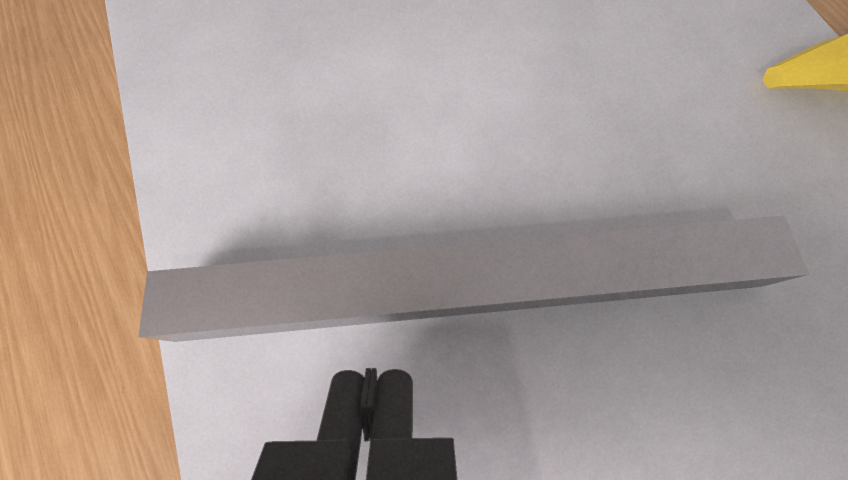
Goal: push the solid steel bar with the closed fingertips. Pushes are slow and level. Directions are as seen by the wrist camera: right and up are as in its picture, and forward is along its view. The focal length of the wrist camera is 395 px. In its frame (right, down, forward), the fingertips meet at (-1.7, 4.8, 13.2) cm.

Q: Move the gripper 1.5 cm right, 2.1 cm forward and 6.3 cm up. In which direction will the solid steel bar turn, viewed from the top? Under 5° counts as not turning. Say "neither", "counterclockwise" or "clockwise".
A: clockwise
